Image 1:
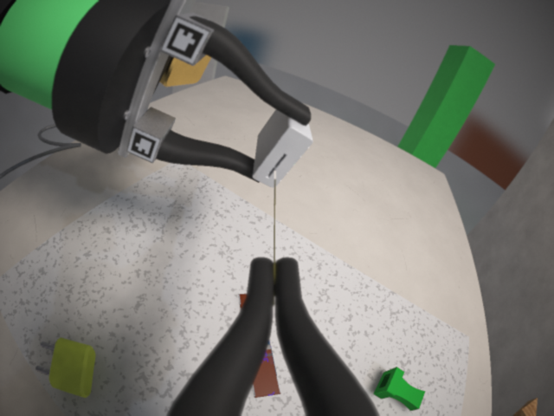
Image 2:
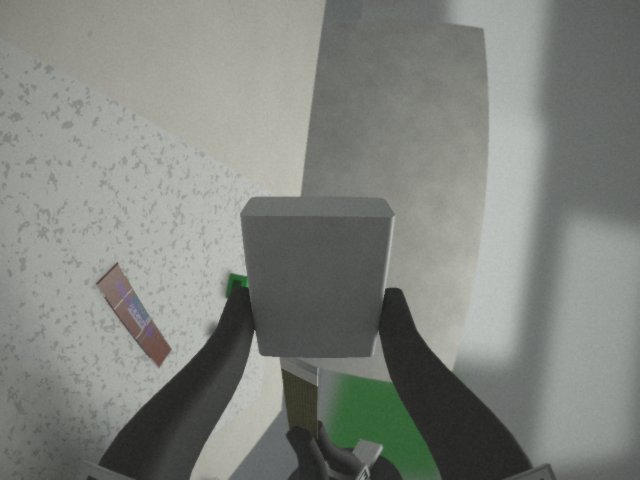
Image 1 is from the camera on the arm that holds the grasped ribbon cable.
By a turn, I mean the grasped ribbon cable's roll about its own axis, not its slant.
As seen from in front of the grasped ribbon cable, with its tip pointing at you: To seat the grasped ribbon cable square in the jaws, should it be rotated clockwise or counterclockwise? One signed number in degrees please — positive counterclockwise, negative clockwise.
-1
